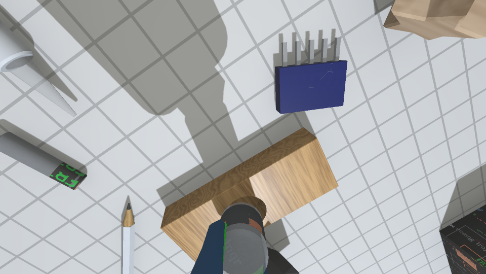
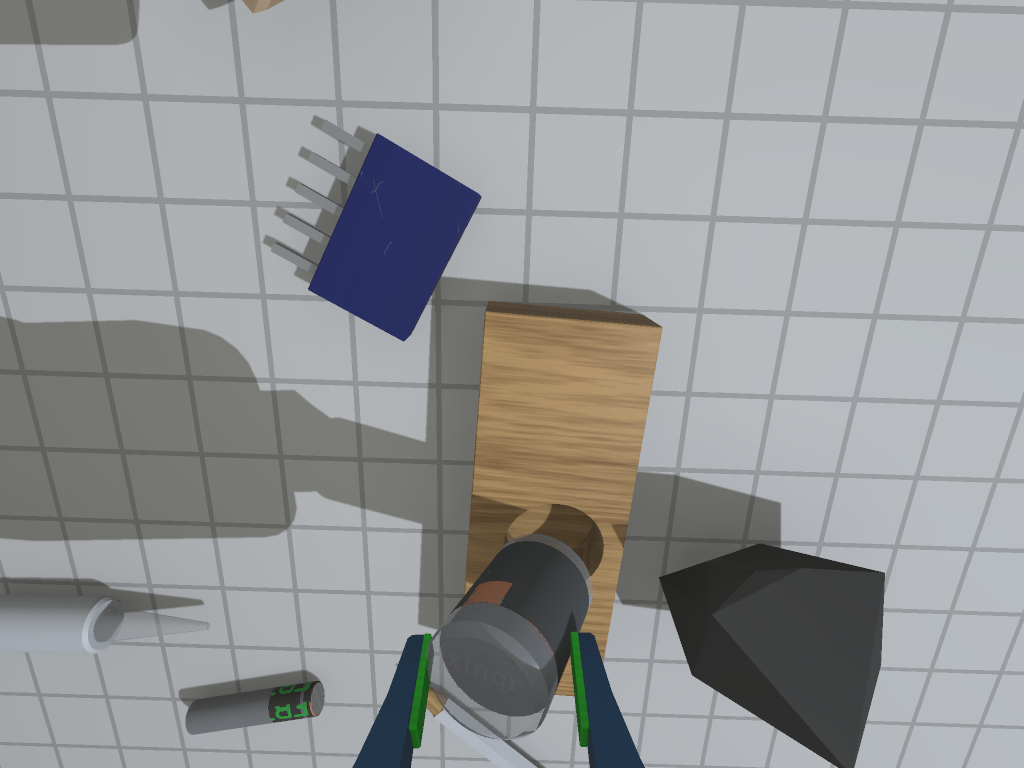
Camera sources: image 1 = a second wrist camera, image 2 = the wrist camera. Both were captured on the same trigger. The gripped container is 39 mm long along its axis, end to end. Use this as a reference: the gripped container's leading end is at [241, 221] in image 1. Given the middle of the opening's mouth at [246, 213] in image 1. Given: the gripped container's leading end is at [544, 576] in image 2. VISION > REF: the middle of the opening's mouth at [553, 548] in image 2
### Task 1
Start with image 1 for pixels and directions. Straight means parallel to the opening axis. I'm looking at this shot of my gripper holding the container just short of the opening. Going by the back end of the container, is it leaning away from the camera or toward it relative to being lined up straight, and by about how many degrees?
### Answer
Toward the camera, 20.9°

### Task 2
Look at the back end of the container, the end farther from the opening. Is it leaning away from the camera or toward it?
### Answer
Toward it

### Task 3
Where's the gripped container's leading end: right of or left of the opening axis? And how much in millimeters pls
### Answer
left, 4.4 mm

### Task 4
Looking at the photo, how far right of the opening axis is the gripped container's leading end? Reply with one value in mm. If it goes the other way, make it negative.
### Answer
-4.4

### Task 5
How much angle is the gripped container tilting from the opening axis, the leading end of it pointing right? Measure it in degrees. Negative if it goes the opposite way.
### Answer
5.7

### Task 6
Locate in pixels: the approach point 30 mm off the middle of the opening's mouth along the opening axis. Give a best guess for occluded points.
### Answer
[256, 252]

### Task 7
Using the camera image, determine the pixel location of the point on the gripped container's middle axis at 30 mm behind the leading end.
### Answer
[240, 248]

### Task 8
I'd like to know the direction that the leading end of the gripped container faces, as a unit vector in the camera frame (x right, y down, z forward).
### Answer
[0.01, -0.05, 1.00]

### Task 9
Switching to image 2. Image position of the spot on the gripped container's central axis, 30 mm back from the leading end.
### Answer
[498, 655]

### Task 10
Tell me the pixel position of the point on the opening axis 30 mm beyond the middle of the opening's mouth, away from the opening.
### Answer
[563, 631]

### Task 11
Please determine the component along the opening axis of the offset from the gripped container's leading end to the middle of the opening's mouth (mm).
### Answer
6.8 mm

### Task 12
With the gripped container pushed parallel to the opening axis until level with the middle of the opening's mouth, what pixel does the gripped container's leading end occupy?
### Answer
[543, 560]

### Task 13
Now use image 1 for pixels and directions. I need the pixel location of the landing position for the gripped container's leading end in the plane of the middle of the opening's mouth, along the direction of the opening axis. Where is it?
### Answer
[239, 213]
